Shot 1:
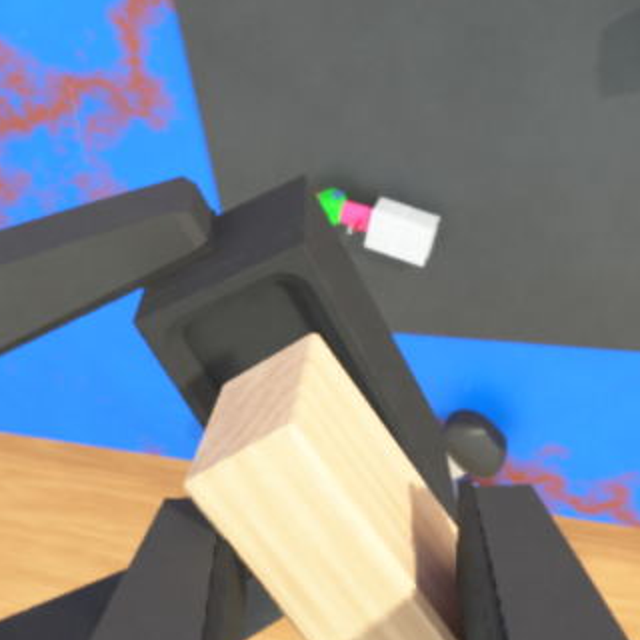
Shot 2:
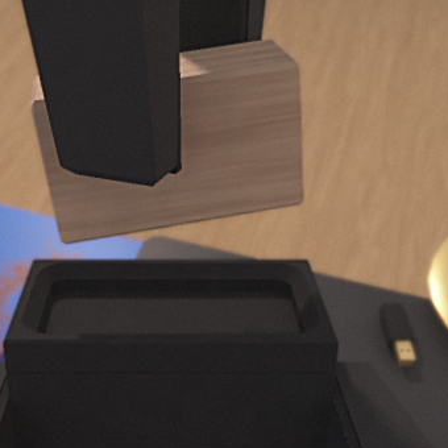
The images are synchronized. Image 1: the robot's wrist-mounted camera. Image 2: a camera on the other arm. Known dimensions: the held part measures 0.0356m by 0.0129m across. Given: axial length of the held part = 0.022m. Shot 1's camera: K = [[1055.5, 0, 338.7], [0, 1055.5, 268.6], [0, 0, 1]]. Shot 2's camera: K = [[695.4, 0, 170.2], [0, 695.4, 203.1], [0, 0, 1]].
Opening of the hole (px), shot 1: (305, 430)
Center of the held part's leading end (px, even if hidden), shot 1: (356, 476)
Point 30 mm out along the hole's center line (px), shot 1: (304, 600)
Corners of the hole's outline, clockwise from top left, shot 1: (173, 335), (290, 282), (425, 517), (318, 560)
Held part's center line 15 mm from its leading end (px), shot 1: (347, 555)
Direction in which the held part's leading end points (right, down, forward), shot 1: [0.08, -0.35, 0.93]
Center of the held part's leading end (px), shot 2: (178, 206)
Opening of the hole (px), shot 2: (170, 295)
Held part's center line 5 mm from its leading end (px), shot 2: (174, 176)
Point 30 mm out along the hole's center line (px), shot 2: (170, 101)
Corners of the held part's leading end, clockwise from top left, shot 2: (66, 207), (278, 172), (299, 204), (66, 244)
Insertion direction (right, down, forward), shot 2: [0.00, 0.91, 0.42]
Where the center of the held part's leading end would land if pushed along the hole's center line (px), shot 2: (178, 274)
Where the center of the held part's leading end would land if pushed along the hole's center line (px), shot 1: (352, 419)
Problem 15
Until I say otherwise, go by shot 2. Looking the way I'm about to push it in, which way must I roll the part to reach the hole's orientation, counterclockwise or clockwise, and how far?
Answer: Clockwise, 8°.
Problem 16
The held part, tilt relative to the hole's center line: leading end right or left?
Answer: Right
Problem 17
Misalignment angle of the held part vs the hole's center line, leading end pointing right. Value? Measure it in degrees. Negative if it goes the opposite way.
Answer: 7
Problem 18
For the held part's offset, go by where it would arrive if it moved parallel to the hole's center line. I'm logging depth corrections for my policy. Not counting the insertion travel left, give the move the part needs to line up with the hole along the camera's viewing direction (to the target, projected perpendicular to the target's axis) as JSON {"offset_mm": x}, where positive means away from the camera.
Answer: {"offset_mm": -6.0}
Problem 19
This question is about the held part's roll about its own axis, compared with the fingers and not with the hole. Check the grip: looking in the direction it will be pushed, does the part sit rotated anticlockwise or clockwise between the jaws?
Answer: It sits rotated anticlockwise between the jaws.
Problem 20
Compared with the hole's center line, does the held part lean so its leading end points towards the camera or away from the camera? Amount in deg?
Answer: 3° away
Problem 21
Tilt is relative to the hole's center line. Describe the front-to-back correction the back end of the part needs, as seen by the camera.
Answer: Leaning away from the camera
